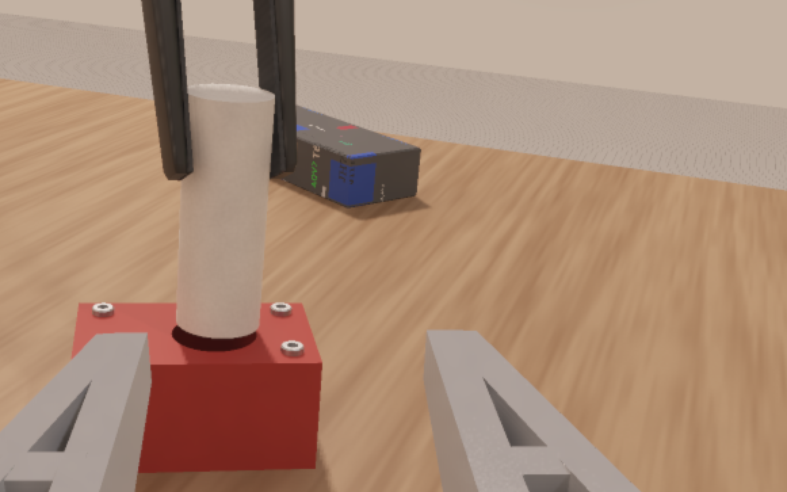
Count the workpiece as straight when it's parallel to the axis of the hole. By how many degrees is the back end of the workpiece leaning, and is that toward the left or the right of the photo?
2°, toward the right.
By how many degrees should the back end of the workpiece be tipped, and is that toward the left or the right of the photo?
2°, toward the left.
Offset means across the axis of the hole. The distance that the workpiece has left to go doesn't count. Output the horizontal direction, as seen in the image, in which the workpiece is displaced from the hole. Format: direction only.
right
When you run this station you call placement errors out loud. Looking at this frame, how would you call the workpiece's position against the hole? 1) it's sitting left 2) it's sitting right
2
